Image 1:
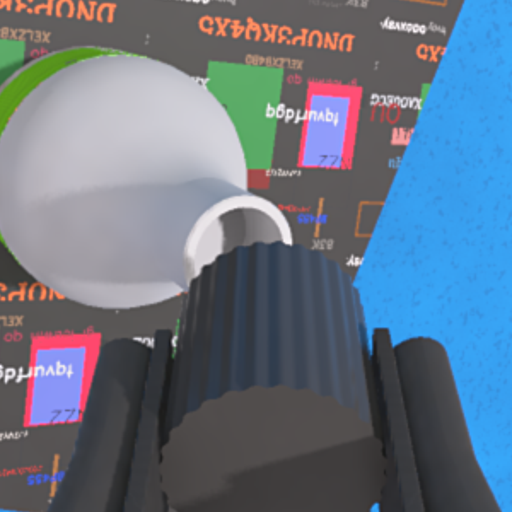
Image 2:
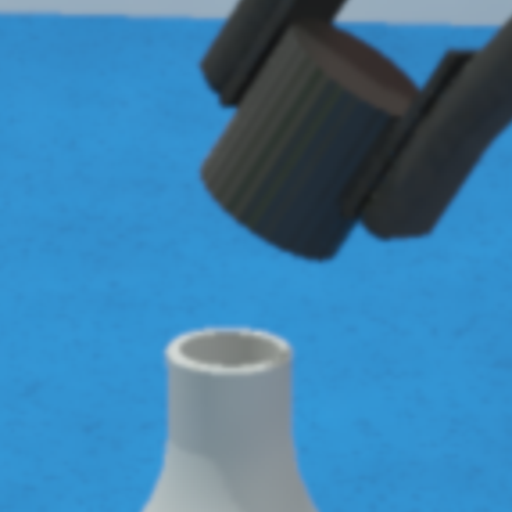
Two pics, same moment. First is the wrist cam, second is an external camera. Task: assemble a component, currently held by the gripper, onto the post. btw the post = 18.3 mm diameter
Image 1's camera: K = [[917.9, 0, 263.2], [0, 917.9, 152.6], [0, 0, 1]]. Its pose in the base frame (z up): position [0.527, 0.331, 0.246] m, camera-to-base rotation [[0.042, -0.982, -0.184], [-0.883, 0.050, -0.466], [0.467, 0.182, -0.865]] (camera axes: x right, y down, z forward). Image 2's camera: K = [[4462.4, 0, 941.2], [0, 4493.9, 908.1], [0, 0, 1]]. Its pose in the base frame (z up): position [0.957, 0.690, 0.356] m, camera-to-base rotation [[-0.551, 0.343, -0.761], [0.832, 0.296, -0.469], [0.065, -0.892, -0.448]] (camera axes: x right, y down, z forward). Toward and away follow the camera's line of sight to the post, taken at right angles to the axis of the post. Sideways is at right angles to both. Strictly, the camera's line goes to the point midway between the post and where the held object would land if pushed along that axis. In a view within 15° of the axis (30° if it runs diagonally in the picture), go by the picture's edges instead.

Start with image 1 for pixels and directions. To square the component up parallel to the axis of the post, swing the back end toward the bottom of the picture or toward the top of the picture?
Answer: up
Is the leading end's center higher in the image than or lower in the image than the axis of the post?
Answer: lower
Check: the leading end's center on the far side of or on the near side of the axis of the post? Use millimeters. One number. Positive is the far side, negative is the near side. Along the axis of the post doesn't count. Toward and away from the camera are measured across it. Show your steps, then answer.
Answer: Image 1: leading end at (271, 318), post at (240, 255)
Image 2: leading end at (268, 211), post at (229, 349)
Let g be the gap along the axis, d the offset away from image 1's camera, and s the offset downward in image 1
s ≈ 4.7 mm
In image 1 it looks 7.6 mm out along the axis: 0.52 g + 0.85 d - 0.03 s = 7.6
In image 2 it looks 19.7 mm out along the axis: 0.94 g + 0.33 d + 0.07 s = 19.7
Solving: g = 22.2 mm, d = -4.5 mm
=> -4.5
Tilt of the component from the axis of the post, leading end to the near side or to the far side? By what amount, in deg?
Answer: far side, 13°
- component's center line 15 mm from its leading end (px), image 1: (272, 401)
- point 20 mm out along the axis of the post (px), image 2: (229, 217)
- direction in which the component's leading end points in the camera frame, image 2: [-0.57, 0.72, 0.38]
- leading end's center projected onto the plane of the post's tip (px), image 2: (268, 358)
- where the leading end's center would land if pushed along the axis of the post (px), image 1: (199, 267)
